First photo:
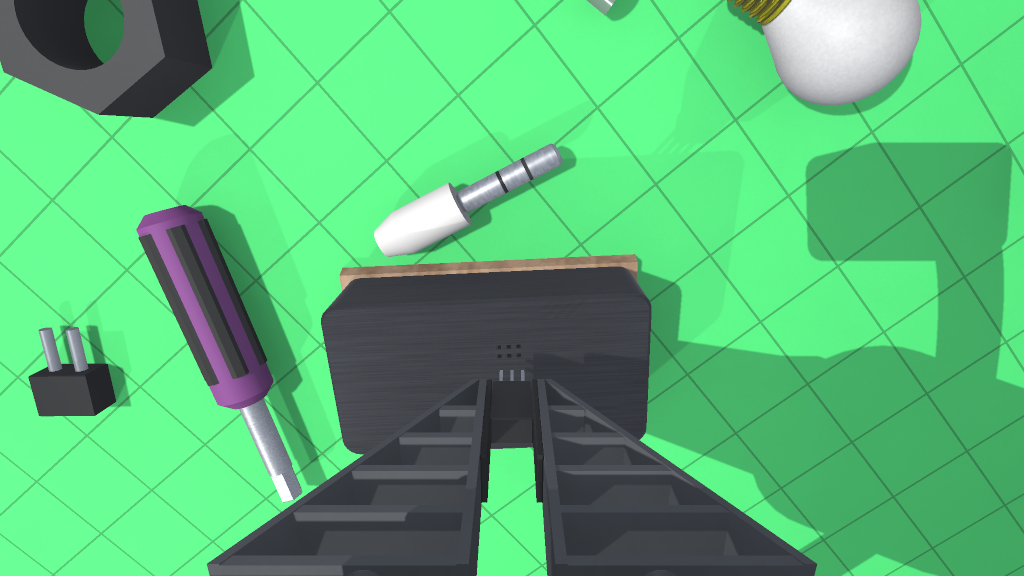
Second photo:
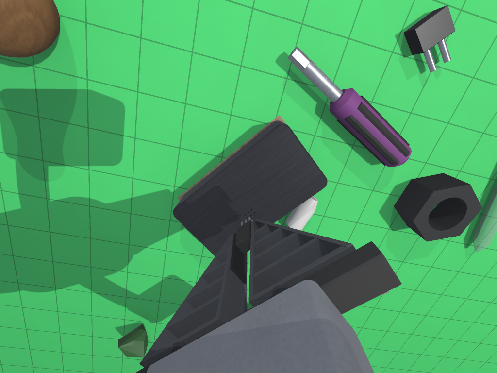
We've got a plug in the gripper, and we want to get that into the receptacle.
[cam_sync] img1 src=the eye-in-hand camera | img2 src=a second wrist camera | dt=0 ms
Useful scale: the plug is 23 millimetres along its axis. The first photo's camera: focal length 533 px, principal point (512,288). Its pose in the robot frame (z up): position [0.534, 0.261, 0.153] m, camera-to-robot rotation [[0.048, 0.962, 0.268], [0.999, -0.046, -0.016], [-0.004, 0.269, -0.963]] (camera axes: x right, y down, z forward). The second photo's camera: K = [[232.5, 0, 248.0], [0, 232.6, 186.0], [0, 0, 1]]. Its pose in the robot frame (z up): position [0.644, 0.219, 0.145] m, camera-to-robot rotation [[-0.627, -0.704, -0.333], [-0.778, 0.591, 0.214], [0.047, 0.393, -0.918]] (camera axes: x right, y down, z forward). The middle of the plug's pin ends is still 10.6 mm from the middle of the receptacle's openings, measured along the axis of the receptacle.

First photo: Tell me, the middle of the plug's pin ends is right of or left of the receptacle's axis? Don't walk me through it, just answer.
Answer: right
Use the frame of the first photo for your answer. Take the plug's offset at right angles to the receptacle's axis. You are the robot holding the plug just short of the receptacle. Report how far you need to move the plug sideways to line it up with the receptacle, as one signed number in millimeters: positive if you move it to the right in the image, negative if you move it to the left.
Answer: -0.7 mm
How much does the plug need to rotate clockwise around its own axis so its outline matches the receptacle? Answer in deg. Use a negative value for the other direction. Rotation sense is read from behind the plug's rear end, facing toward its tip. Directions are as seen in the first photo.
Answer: -3
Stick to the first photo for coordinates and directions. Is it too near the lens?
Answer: No
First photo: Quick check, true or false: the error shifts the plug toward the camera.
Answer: False
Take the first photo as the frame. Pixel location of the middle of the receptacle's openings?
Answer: (509,351)
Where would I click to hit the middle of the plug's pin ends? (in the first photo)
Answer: (511,376)
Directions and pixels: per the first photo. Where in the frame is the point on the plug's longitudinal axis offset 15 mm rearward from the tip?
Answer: (511,410)
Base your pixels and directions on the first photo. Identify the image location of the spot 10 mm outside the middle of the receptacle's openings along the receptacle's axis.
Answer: (508,370)
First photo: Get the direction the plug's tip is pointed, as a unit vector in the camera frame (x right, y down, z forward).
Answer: [0.00, -0.34, 0.94]
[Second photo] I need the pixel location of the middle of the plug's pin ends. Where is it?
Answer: (247,221)
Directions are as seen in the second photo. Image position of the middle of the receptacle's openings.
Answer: (249,213)
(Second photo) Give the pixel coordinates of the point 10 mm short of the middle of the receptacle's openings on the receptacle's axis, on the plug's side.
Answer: (249,221)
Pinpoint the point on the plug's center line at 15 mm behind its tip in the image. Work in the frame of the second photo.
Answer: (247,236)
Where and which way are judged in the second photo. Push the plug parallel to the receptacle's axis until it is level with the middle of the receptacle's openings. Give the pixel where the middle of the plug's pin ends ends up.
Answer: (247,212)
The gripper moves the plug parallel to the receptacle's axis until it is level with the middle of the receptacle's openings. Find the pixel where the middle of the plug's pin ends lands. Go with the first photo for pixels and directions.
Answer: (511,355)
